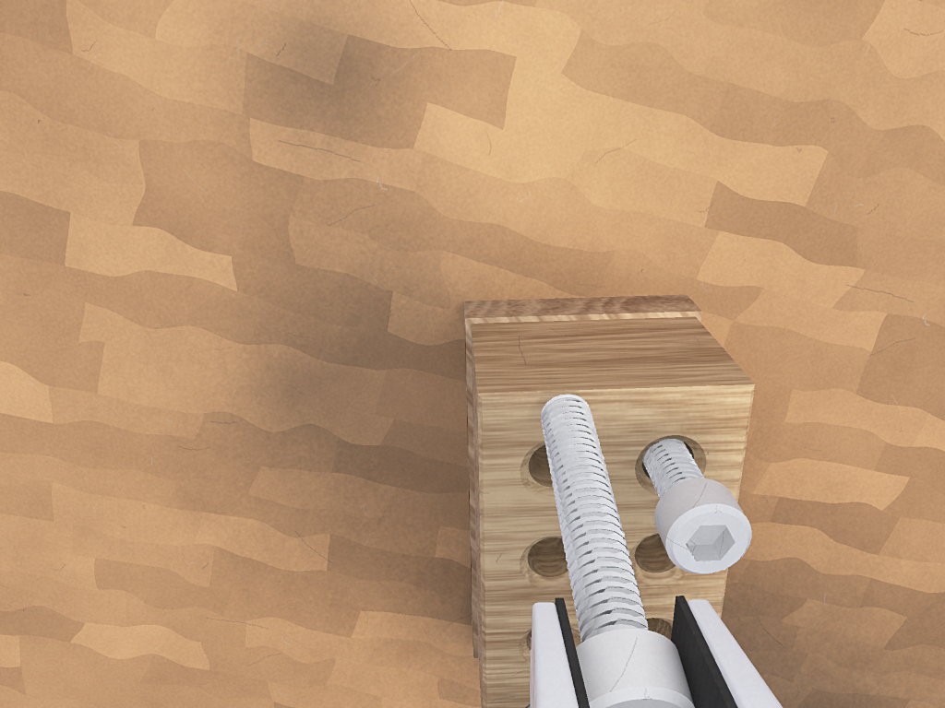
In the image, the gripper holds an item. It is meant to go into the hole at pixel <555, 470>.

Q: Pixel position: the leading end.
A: (565, 412)
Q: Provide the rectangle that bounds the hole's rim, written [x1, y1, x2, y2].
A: [529, 447, 581, 492]
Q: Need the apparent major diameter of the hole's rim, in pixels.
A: 53 px
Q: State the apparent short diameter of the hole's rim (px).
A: 44 px
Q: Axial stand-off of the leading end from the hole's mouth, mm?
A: 3.5 mm
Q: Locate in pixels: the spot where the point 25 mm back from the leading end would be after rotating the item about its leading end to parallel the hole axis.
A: (587, 483)
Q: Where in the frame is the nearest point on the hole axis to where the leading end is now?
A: (558, 479)
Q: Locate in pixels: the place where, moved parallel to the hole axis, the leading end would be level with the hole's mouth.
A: (562, 404)
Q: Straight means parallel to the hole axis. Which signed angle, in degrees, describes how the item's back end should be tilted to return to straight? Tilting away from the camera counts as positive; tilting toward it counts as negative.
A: -10°
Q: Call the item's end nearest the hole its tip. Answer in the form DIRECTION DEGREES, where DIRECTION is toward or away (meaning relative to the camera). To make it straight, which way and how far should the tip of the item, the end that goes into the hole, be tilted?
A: away 10
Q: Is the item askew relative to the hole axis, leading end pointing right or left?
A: right
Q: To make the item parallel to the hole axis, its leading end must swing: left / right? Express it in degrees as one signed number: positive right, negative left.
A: -3
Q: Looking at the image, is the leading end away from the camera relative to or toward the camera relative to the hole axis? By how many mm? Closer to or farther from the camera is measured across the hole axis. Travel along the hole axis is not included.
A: toward, 14.6 mm
